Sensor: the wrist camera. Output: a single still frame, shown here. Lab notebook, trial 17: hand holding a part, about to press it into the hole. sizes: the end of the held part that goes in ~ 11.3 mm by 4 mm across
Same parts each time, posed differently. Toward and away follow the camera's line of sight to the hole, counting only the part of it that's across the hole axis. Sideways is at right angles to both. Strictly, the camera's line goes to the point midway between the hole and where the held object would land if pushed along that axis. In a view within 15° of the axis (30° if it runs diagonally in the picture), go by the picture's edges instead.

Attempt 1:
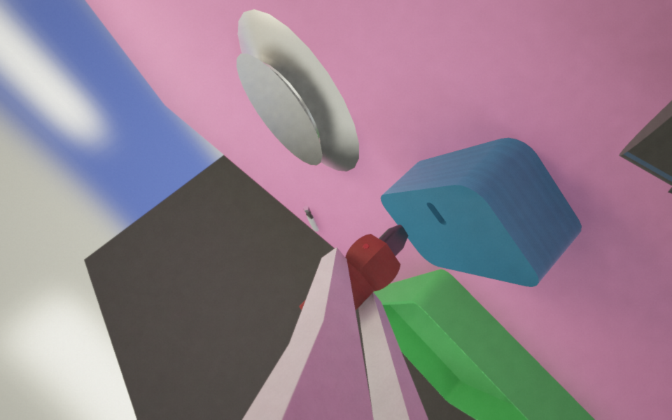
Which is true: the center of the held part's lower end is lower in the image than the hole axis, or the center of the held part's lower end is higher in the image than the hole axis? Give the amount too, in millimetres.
higher, 4.3 mm
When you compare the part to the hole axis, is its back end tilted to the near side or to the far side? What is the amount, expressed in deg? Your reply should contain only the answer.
far side, 5°
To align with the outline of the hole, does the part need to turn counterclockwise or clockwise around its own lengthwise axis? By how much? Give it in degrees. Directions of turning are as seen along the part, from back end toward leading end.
counterclockwise, 23°
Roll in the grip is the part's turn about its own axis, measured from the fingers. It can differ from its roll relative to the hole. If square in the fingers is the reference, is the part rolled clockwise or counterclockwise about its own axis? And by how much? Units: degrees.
clockwise, 22°
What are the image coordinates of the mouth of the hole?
[436, 213]

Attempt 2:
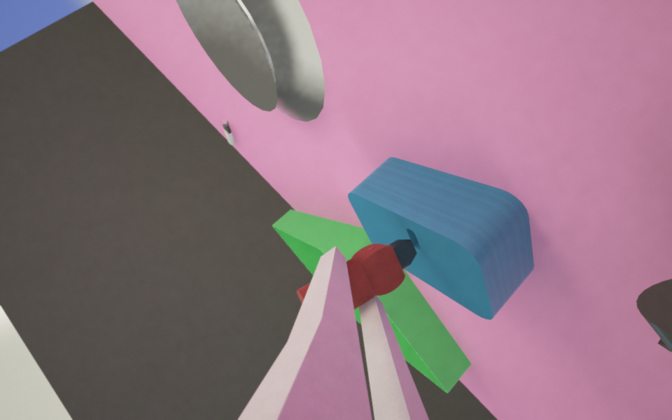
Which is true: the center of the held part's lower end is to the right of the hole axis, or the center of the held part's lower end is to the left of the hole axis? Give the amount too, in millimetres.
right, 1.8 mm
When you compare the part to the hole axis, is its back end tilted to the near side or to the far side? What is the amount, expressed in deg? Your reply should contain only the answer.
near side, 6°
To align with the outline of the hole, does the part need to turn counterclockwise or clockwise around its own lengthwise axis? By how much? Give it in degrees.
clockwise, 26°
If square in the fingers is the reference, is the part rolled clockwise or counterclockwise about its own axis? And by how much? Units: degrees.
0°
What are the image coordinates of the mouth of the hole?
[413, 238]

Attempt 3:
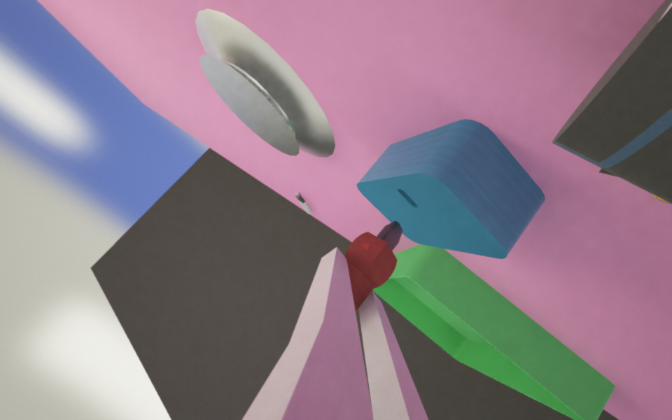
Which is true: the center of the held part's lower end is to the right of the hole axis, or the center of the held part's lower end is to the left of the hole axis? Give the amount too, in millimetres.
right, 3.8 mm
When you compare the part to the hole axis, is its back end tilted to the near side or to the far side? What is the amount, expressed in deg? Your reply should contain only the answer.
near side, 2°
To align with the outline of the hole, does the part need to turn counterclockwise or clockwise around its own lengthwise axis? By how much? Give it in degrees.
counterclockwise, 32°
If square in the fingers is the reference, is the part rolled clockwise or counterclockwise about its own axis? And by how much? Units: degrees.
clockwise, 32°
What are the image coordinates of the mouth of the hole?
[408, 198]

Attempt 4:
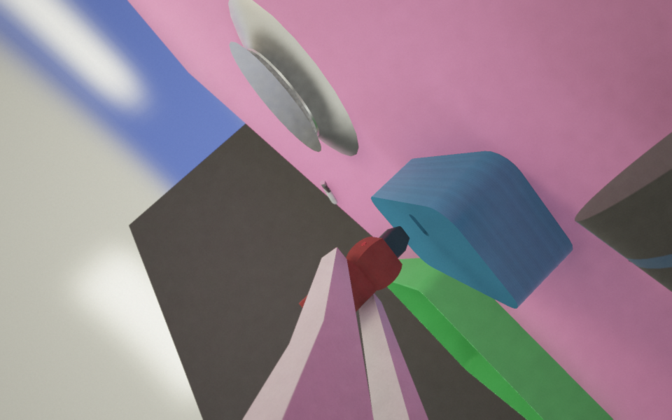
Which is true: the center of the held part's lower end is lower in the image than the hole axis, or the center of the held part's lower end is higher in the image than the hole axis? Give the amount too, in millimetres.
higher, 2.1 mm
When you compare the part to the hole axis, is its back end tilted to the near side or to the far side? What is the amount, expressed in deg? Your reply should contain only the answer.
near side, 9°
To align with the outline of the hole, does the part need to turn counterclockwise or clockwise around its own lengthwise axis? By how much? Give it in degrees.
0°
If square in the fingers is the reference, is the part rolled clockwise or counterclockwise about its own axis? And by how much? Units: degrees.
0°
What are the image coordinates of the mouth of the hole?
[419, 225]

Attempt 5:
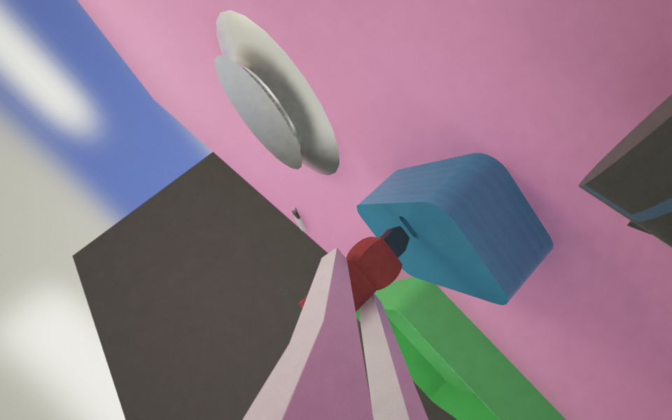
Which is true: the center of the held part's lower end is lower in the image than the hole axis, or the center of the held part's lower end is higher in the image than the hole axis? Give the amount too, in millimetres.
0.0 mm
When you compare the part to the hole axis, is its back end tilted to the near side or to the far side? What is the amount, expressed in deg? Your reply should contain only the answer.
0°
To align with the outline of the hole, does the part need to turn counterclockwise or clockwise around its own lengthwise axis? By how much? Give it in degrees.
0°
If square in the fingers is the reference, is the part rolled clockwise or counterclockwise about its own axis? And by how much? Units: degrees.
0°
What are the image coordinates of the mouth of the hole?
[409, 227]

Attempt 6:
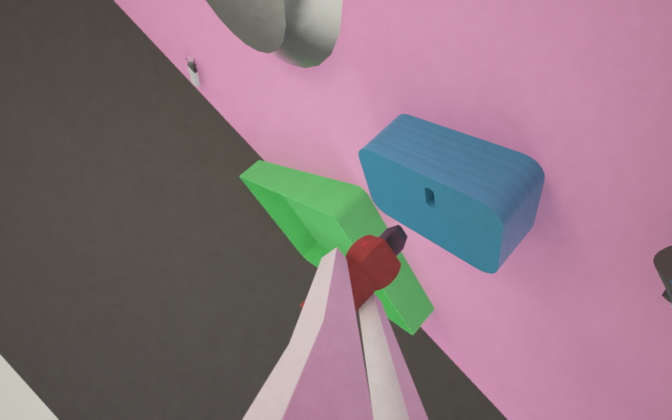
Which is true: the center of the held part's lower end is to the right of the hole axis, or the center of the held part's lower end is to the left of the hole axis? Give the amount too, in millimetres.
right, 1.2 mm
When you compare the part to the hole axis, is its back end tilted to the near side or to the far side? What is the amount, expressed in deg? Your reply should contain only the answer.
0°
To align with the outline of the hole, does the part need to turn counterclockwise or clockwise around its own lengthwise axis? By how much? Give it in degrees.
clockwise, 26°
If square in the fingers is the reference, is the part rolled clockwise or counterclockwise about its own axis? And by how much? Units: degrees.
clockwise, 11°
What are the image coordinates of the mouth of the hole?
[430, 198]

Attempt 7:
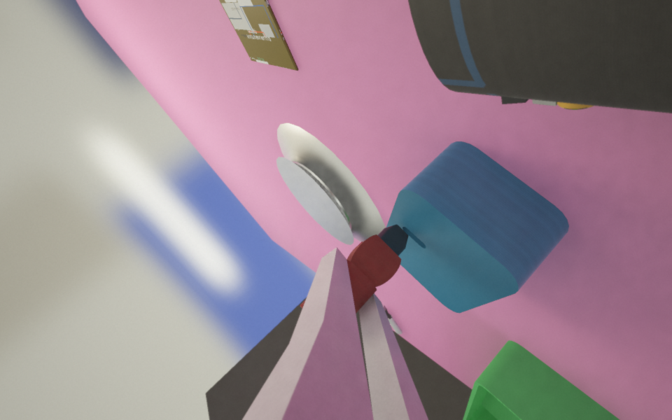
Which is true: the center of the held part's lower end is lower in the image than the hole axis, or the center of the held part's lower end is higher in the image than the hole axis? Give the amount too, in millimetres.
higher, 5.1 mm
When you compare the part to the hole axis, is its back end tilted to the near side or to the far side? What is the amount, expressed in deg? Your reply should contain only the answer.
near side, 1°
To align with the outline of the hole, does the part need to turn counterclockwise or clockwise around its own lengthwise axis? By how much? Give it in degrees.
counterclockwise, 13°
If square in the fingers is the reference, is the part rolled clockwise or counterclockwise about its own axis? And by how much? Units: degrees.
counterclockwise, 17°
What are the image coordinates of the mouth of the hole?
[414, 237]

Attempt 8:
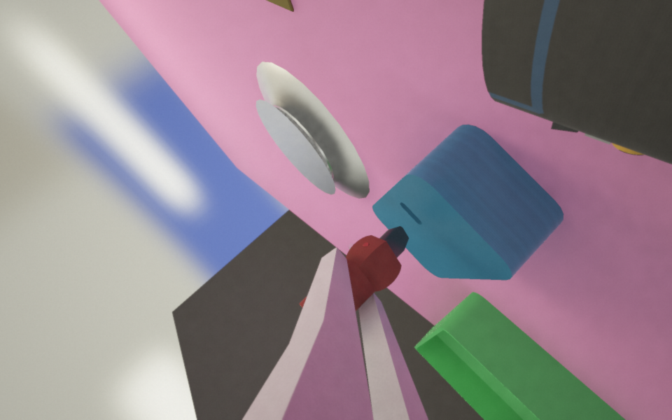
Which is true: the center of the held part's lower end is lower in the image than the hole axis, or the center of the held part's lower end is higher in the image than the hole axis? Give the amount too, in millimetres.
lower, 3.4 mm
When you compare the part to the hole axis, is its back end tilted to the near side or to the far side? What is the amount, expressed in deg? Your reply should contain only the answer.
near side, 4°
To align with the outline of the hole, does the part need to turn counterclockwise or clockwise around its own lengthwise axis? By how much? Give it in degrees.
counterclockwise, 29°
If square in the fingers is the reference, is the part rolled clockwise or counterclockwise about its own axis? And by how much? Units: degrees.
clockwise, 13°
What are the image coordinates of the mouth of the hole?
[410, 213]
